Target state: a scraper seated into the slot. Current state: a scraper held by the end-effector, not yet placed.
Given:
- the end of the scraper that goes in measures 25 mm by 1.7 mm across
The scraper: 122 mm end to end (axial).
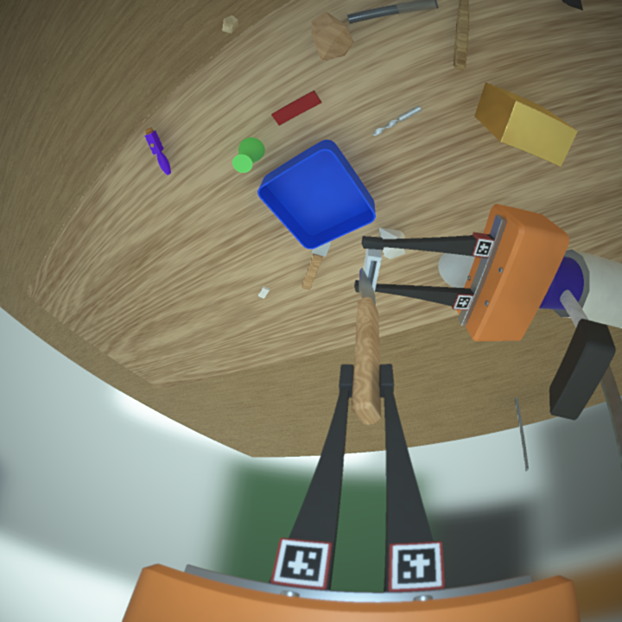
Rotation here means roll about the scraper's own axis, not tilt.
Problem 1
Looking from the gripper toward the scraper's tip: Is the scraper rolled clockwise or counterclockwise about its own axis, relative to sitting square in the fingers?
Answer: Counterclockwise
